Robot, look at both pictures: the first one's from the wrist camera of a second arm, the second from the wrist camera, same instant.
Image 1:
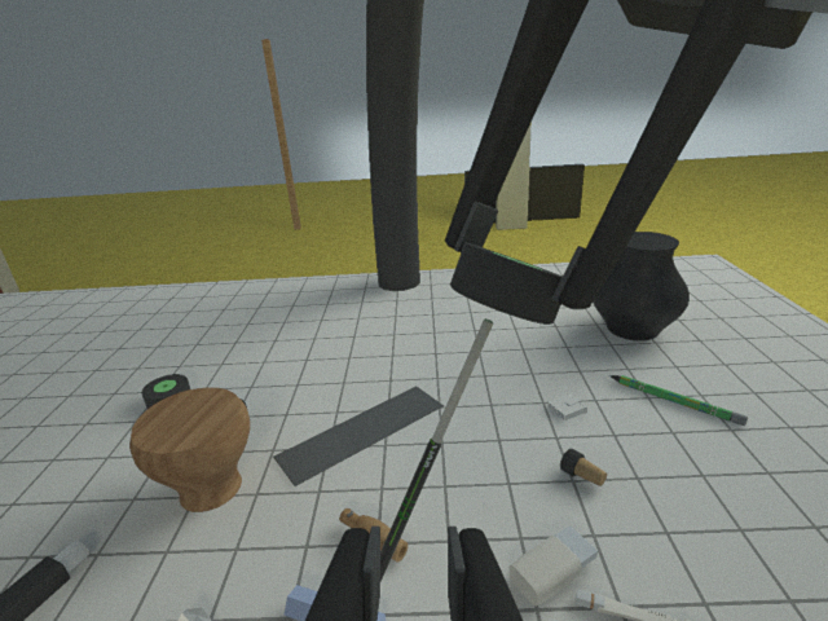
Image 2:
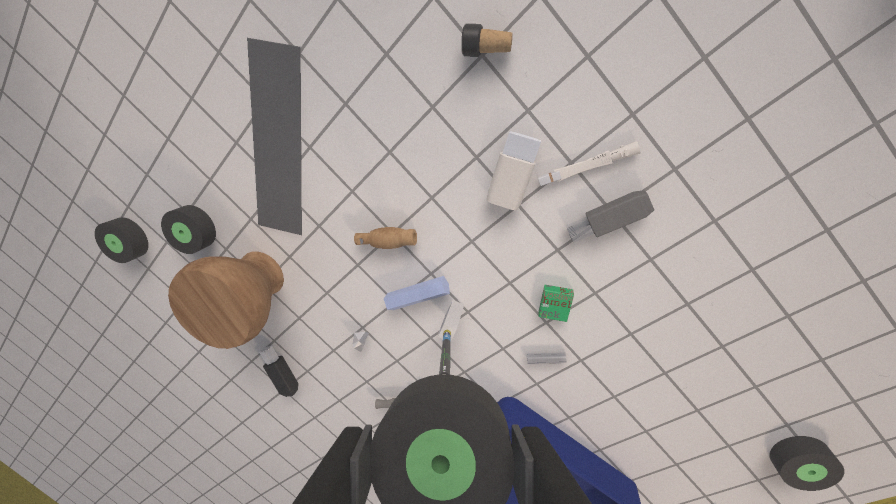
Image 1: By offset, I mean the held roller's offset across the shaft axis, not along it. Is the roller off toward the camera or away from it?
toward
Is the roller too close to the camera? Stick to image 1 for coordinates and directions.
Yes.
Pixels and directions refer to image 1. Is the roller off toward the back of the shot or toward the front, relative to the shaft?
Toward the front
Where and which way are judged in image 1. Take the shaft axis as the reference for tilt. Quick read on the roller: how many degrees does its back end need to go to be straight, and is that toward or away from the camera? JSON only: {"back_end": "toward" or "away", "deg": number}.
{"back_end": "toward", "deg": 3}
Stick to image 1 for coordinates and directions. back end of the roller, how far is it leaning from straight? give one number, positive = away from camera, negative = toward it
+3°
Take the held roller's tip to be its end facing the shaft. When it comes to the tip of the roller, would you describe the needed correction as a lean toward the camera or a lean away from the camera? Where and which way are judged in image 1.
Away
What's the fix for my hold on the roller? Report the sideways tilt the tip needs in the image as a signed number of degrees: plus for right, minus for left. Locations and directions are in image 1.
-3°
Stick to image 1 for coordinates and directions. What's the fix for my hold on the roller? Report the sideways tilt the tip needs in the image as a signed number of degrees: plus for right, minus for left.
-3°
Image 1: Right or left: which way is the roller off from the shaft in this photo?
It's off to the right.
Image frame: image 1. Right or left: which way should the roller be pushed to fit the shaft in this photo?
It should be pushed to the left.
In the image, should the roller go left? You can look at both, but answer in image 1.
Yes
